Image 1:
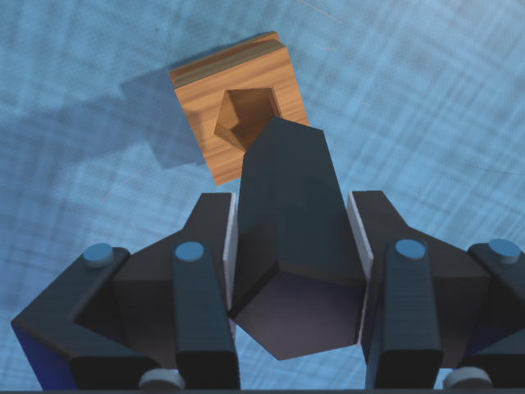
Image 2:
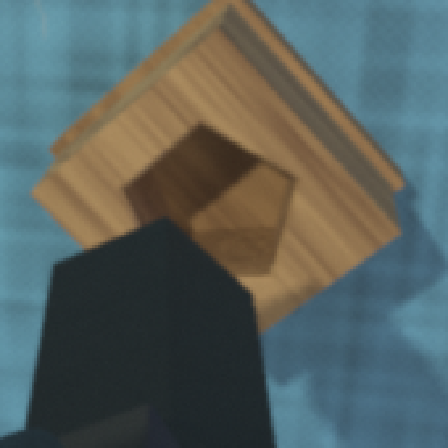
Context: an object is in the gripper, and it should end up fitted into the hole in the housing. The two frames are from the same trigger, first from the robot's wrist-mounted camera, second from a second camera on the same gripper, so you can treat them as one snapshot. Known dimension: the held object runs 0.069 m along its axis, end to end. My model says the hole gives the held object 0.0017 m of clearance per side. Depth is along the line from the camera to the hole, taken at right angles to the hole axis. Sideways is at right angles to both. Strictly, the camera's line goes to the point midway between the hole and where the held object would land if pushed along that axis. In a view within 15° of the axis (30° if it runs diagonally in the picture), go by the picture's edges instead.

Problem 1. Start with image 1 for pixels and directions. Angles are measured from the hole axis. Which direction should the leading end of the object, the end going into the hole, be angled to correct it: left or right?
left
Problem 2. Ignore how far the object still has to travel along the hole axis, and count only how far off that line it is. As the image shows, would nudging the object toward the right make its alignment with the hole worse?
Yes
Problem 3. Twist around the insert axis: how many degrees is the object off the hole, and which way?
17°, clockwise
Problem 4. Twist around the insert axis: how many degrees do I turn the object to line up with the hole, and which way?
17°, counterclockwise
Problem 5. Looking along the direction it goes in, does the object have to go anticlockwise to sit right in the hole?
Yes
